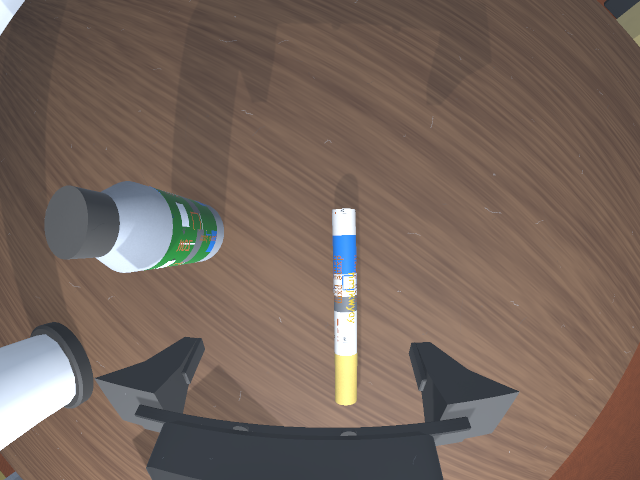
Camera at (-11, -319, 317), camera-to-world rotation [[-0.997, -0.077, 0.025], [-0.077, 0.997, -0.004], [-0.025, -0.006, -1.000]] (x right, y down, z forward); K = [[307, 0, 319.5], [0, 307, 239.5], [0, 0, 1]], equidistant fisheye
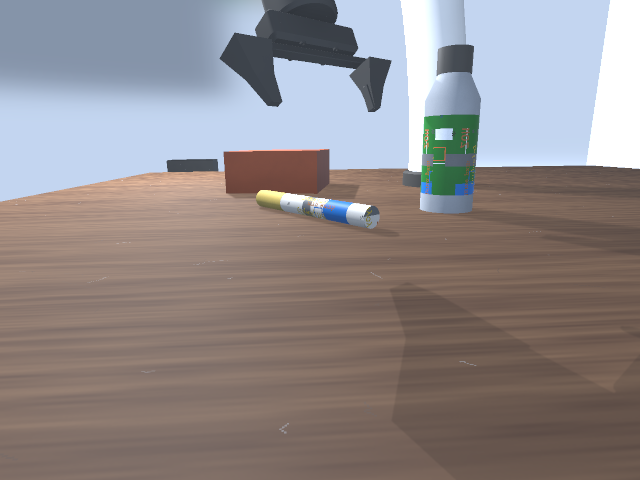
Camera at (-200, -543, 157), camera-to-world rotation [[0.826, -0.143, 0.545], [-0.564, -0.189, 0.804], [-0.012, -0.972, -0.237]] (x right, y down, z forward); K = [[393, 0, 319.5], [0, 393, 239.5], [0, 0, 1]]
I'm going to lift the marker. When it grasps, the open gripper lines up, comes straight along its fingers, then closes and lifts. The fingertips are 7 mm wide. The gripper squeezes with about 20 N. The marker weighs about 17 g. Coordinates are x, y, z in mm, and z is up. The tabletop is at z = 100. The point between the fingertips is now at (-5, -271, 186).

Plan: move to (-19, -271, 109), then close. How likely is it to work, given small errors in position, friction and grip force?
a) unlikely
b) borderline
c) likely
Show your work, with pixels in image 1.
Open fingertips: (265, 311) and (401, 311)
Their height above the table: 9 mm
Way in: clear.
The fingers overlap it by 10 mm from their tips.
Width at the pads: 15 mm
Once gripped, the pads press on it head-on.
Weight: about 17 g
Center of mass: (345, 312)
The pads can hold that.
Answer: c
